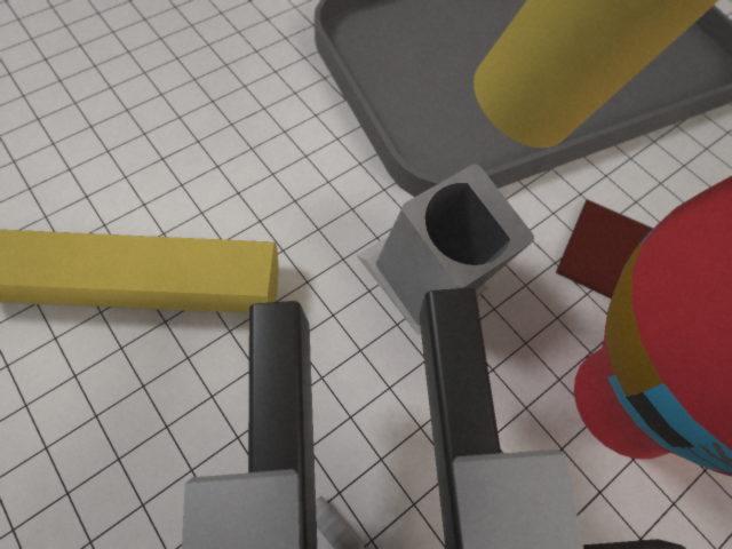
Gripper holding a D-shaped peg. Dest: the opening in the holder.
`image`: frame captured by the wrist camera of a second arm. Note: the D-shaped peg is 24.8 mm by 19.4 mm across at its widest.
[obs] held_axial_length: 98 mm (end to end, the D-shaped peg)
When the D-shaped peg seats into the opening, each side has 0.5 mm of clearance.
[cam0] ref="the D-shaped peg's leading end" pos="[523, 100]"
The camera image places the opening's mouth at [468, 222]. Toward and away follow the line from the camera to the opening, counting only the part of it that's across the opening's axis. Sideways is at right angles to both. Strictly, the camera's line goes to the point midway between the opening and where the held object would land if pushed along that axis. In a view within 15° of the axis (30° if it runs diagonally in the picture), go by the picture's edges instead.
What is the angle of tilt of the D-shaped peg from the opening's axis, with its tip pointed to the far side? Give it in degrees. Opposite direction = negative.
-10
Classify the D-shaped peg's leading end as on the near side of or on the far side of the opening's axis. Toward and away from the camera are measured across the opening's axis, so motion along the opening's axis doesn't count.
far side
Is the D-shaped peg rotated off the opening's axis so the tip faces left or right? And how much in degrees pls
7° left
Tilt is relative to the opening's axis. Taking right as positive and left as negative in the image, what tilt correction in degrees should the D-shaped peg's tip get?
7°
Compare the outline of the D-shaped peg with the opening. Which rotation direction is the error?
Clockwise
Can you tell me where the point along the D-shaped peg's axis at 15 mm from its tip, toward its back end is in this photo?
[568, 49]
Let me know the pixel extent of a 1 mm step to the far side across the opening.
3.0
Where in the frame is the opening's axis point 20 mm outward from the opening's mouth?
[495, 190]
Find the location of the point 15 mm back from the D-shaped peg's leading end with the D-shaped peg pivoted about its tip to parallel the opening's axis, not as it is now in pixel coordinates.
[556, 51]
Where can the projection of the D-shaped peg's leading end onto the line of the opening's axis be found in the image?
[531, 144]
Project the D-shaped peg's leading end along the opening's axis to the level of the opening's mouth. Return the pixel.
[463, 188]
